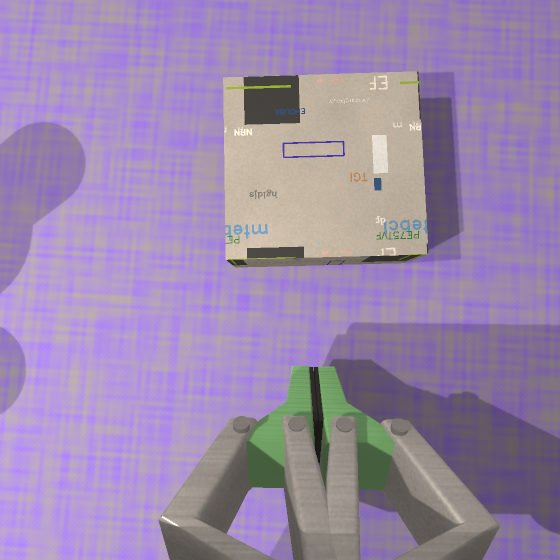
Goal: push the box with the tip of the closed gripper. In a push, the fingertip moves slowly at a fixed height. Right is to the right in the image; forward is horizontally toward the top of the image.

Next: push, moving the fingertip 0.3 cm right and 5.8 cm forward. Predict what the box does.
It slides along with almost no turn.

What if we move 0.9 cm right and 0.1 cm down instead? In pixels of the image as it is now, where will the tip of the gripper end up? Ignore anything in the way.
[338, 388]

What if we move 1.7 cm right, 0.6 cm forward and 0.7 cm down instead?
[357, 369]

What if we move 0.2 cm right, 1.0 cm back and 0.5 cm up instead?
[319, 423]

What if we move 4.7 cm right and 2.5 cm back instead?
[448, 461]
